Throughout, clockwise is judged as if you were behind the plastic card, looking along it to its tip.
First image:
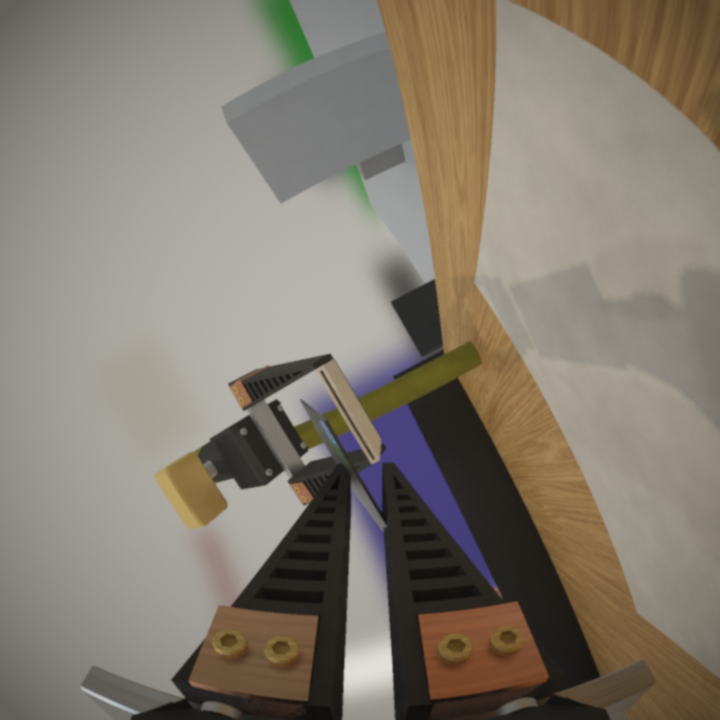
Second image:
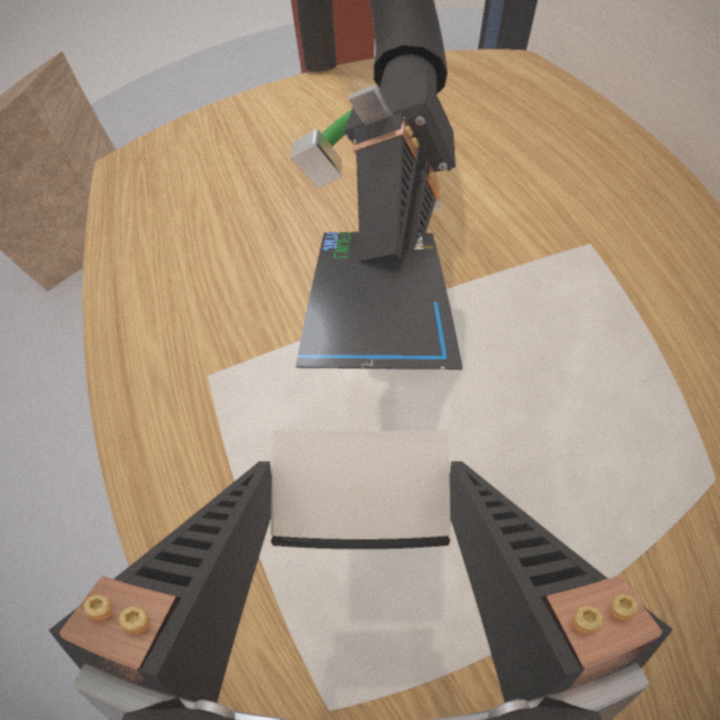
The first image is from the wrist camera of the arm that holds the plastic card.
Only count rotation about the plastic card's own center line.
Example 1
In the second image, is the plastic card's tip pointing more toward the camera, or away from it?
Toward
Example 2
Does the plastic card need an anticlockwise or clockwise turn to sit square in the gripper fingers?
Clockwise
